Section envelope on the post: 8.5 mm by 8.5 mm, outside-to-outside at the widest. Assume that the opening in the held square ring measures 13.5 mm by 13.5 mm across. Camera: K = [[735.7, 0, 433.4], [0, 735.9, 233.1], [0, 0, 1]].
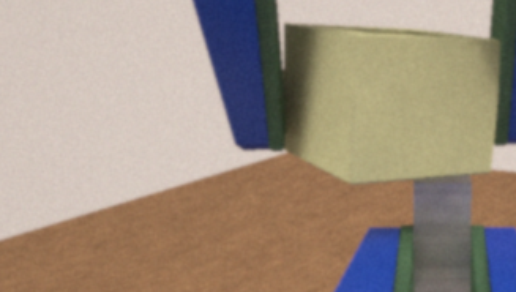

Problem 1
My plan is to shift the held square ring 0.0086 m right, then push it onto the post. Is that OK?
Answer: Not yet. Tilt the held square ring's tail end 4 degrees left, pivoting on its leading end. Roll it 34 degrees clockwise, as seen from its tail end. Then make that move, and slide it straight on.
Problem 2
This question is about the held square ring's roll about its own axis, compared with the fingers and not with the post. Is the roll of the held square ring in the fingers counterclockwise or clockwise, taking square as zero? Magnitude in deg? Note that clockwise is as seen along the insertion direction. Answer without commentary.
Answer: 26 degrees counterclockwise
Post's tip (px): (442, 176)
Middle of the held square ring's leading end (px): (384, 161)
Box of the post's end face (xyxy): [413, 170, 471, 183]
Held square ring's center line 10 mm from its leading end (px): (387, 93)
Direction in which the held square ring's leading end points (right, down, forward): [-0.07, 0.95, 0.30]
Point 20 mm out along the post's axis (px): (442, 39)
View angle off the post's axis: 77 degrees
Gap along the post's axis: 0.0024 m
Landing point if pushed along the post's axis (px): (385, 177)
